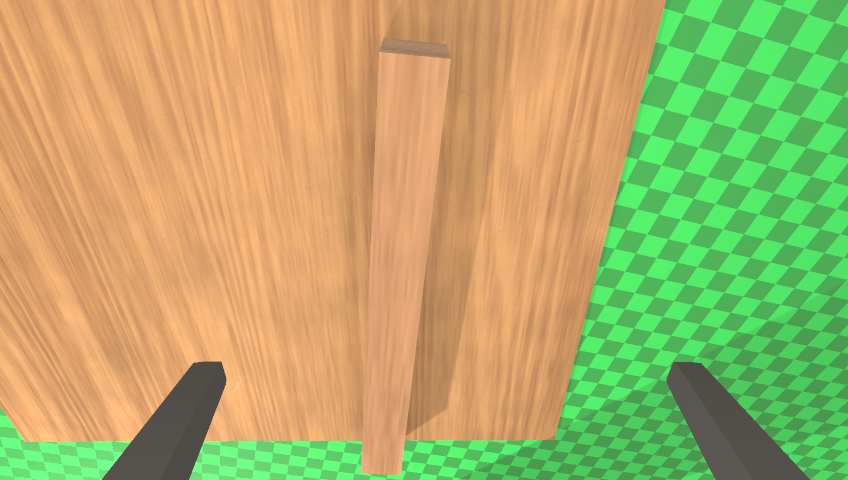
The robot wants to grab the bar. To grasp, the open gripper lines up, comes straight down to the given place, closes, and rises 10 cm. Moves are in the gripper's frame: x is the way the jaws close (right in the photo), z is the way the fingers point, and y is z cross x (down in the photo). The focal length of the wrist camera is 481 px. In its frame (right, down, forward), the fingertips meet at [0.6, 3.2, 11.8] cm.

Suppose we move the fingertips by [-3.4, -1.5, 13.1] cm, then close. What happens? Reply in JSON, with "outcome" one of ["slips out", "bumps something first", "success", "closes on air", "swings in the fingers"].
{"outcome": "success"}

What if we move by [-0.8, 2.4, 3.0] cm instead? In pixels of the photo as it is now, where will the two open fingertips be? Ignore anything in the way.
[246, 349] and [583, 350]
